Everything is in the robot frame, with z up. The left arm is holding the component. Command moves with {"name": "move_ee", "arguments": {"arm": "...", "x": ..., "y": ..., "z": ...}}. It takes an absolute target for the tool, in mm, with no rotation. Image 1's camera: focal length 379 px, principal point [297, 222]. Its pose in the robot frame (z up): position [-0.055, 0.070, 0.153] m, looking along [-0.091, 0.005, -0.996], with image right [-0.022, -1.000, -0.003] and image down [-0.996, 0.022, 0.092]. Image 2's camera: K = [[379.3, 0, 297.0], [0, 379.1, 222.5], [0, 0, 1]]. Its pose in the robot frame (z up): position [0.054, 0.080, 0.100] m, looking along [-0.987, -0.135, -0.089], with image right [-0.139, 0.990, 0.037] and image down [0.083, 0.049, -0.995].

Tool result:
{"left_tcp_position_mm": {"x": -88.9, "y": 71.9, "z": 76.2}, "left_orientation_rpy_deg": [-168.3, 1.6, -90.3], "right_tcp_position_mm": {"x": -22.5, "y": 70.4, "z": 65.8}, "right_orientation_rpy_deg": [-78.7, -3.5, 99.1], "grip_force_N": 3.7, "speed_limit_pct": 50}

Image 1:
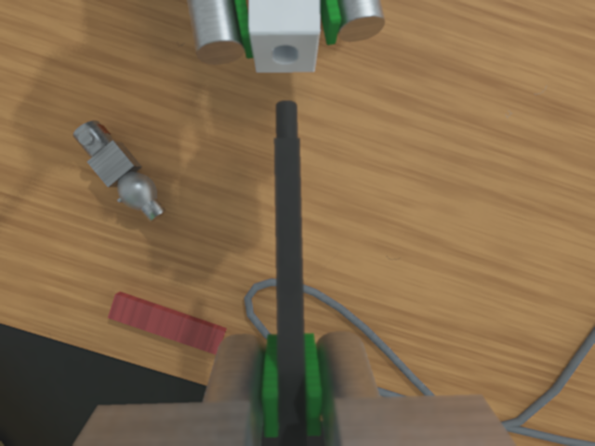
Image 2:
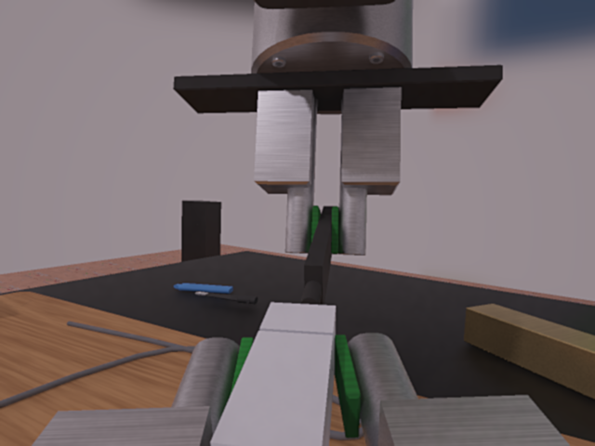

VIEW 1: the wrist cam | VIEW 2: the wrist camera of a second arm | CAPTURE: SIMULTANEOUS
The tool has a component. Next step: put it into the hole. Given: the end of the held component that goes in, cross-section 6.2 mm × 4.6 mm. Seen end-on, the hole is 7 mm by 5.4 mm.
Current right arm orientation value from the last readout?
[-78.7, -3.5, 99.1]
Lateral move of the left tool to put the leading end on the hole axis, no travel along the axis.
{"name": "move_ee", "arguments": {"arm": "left", "x": -88.9, "y": 71.9, "z": 76.1}}
